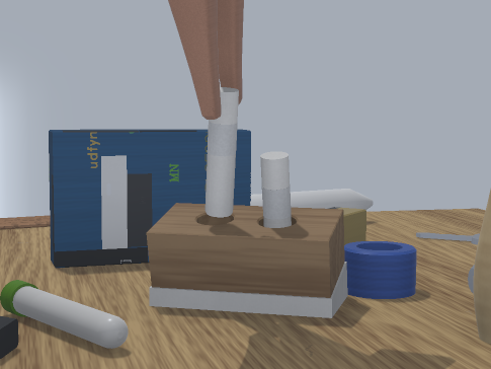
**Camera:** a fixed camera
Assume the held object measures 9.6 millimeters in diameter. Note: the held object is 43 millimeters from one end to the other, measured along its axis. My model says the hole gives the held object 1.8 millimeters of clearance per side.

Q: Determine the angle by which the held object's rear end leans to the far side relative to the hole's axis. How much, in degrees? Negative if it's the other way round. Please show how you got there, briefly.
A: If it were straight, the held object would be seen about 70° from end-on
It's seen about 72° from end-on
Its rear end leans 72 - 70 = 2° to the far side, so its tip points to the near side
=> 2

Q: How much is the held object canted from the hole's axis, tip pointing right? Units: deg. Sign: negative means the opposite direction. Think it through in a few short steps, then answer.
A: Tip at [218, 213]
30 mm back along its center line: [222, 127]
If it were straight, that would be at [213, 128]
The difference has a component of 9.8 px right
At about 3.01 px/mm, that's 9.8 / 3.01 = 3.3 mm
Its rear end leans asin(3.3 / 30) = 6° that way, so its tip points left
=> -6

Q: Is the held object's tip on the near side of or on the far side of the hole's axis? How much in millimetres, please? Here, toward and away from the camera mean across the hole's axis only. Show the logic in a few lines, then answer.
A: Tip at [218, 213], hole at [215, 217]
Gap along the axis ≈ 4.5 mm
Pushed straight in, it lands at [219, 225]
Its miss has a component of 7.9 px to the near side
Scale that way ≈ 1.01 px/mm
Offset = 7.9 / 1.01 = 7.8 mm
=> 7.8 mm to the near side

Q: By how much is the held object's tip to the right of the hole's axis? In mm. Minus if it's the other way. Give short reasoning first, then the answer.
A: Tip at [218, 213], hole at [215, 217]
Gap along the axis ≈ 4.5 mm
Pushed straight in, it lands at [219, 225]
Its miss has a component of 4.0 px right
Scale that way ≈ 2.88 px/mm
Offset = 4.0 / 2.88 = 1.4 mm
=> 1.4
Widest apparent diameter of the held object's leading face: 25 px
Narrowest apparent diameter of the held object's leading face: 8 px
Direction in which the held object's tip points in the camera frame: [-0.06, 0.96, 0.28]
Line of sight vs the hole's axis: 70°
